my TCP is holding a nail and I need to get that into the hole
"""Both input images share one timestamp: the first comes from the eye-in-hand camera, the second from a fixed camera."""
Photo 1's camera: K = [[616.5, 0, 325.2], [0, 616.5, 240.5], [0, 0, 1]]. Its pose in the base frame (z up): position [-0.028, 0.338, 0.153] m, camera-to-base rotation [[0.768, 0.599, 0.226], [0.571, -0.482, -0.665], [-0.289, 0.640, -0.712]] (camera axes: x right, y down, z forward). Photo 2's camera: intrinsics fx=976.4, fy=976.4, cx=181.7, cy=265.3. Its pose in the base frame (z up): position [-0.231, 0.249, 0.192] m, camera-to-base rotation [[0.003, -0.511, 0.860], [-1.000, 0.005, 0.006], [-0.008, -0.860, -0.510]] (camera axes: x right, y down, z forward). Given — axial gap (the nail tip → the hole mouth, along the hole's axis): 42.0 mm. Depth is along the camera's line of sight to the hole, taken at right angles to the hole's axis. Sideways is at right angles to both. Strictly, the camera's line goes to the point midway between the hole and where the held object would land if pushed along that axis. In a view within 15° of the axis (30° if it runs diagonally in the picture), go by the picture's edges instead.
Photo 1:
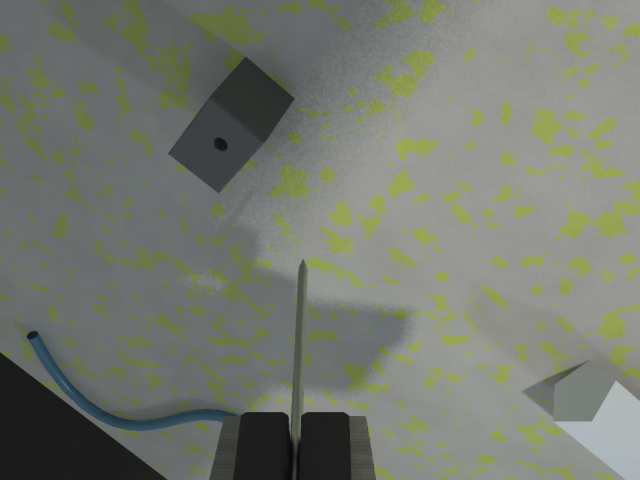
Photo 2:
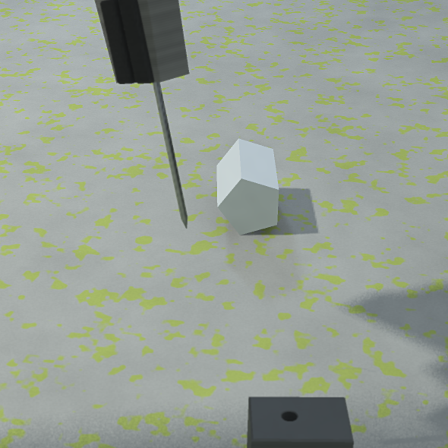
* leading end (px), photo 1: [303, 259]
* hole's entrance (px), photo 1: [220, 144]
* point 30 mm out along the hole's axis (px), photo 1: [168, 211]
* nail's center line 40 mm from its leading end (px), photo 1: [296, 431]
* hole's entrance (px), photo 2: [289, 415]
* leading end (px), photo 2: [186, 228]
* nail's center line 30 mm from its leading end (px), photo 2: [163, 118]
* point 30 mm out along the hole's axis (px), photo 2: [295, 322]
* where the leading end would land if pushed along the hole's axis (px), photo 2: [187, 355]
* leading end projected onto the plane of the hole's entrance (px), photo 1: [355, 150]
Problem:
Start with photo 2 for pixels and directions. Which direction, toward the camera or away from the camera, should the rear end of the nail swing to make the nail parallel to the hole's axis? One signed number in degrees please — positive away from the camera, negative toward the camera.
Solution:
-12
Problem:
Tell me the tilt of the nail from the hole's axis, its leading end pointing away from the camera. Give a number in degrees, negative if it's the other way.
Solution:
-12
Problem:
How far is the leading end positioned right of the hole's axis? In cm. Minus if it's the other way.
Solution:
-2.87
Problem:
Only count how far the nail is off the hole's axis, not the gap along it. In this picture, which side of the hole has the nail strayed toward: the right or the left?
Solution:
It has strayed toward the left.
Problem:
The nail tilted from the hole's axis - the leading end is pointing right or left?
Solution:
right
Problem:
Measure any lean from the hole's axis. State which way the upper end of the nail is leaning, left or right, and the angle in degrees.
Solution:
Left, 12 degrees
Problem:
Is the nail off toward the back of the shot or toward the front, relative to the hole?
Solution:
Toward the back
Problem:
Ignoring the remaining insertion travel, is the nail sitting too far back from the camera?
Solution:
Yes.
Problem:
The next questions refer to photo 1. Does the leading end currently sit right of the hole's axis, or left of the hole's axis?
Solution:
right
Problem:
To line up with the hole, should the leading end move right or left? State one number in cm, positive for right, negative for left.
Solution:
-3.07
